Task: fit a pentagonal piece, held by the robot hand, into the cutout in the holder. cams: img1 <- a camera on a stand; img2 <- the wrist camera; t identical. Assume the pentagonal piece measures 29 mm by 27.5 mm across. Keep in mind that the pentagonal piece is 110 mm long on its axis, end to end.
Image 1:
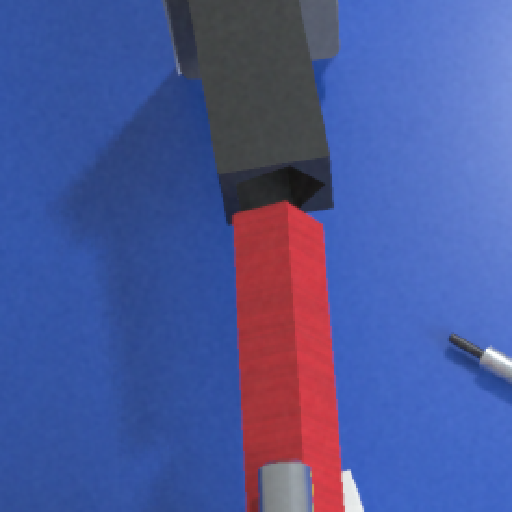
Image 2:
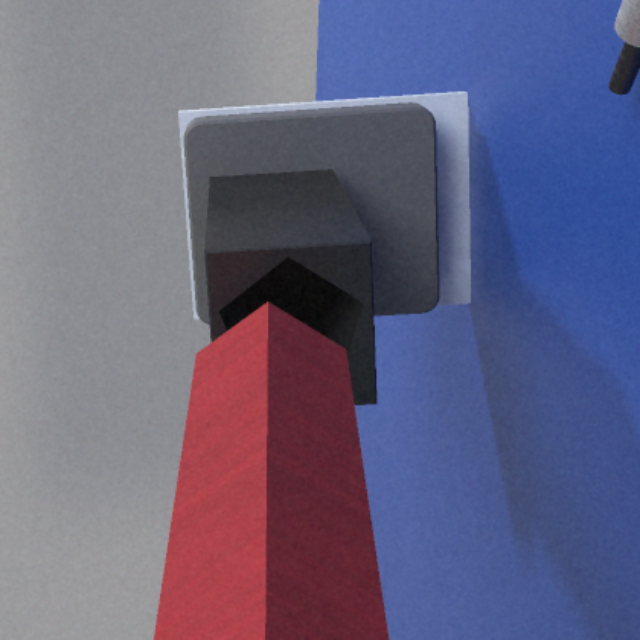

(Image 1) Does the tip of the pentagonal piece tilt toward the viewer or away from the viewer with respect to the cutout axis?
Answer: Away

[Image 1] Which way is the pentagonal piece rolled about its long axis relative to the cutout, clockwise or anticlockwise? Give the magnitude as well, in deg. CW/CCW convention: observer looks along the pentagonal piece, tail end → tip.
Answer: 0°

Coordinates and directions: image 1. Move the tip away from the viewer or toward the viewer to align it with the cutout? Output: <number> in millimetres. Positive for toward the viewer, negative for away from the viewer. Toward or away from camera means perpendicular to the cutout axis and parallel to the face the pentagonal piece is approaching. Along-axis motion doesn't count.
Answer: -5.1

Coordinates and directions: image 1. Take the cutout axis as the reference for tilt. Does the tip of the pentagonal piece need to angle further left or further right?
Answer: Further left

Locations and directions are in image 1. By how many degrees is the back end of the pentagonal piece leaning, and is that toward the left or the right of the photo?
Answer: 6°, toward the left.
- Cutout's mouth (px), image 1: x=277, y=191
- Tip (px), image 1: x=274, y=224
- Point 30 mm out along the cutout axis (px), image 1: x=292, y=273
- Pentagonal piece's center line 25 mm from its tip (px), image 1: x=278, y=293
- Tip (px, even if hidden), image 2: x=271, y=370
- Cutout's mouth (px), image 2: x=292, y=329
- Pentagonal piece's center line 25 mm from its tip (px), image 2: x=271, y=437
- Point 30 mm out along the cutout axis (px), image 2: x=302, y=384
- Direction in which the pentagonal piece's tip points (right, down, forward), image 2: [0.08, -0.32, 0.94]
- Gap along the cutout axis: 14.5 mm
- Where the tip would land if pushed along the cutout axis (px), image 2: x=268, y=344
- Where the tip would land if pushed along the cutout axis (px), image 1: x=267, y=185
